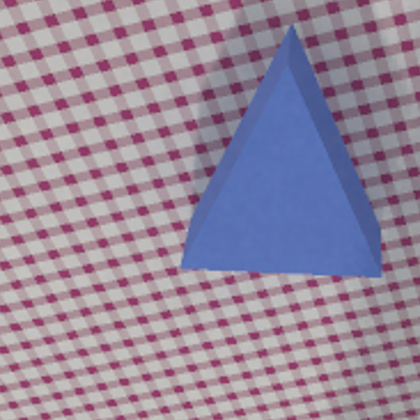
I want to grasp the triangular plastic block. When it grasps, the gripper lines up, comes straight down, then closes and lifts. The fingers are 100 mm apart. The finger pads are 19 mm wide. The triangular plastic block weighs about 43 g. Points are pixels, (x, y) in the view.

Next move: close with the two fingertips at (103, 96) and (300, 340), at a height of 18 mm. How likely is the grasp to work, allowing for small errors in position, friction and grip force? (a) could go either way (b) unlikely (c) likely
a
